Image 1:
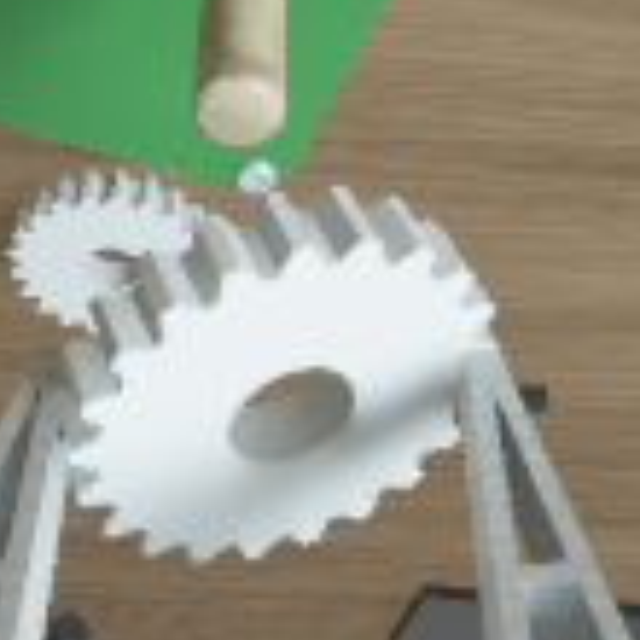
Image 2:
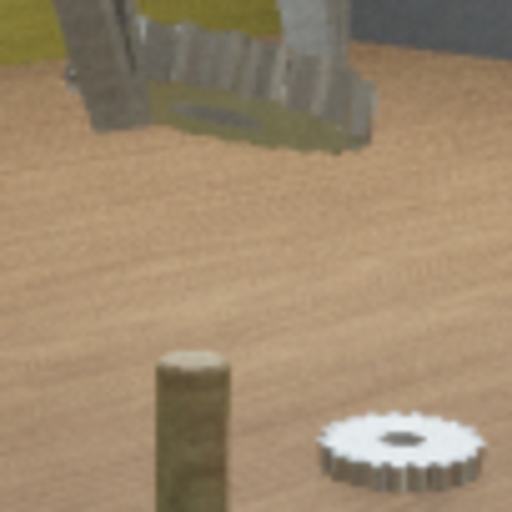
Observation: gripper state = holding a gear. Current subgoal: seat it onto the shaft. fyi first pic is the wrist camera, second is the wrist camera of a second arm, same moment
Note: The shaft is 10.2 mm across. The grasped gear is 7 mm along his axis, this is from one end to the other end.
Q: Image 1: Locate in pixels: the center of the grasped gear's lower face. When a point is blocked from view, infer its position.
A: (263, 361)
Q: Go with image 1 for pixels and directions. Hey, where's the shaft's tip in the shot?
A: (237, 116)
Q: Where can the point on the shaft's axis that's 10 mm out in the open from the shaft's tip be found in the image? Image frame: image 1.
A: (234, 180)
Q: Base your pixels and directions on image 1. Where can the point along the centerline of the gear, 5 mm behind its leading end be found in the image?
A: (282, 397)
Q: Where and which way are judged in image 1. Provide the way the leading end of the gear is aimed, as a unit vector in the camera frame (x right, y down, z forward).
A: [-0.37, -0.53, 0.76]
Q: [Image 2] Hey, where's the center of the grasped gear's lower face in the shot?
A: (215, 115)
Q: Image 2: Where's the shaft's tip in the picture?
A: (193, 359)
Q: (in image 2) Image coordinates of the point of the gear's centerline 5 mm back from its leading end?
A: (222, 80)
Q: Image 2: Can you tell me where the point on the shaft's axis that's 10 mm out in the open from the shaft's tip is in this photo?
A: (193, 288)
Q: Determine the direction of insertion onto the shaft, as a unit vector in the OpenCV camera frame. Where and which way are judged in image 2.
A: [0.02, 0.95, 0.30]
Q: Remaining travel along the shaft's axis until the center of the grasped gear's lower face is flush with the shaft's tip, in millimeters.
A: 34 mm
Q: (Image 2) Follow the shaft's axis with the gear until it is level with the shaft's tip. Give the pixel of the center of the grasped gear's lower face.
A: (215, 355)
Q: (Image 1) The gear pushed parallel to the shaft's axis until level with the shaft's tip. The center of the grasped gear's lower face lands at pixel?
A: (269, 123)
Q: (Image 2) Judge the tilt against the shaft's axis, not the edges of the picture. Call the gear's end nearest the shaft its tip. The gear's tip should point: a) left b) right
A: b
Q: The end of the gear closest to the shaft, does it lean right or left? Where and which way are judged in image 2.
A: It leans left.
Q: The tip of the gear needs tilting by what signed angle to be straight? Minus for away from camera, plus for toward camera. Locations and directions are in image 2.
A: -19°
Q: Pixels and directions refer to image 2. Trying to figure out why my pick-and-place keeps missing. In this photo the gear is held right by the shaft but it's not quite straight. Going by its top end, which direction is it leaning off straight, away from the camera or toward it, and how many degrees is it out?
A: Away from the camera, 19°
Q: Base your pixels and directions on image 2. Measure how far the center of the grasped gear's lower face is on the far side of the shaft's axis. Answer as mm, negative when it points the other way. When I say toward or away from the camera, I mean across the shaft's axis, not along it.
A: 2
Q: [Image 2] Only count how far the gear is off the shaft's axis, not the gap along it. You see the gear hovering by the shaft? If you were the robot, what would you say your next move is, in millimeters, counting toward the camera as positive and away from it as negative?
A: +2 mm
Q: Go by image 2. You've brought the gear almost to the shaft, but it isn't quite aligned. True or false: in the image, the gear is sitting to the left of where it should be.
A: False
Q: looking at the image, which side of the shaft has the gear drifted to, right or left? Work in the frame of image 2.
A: right
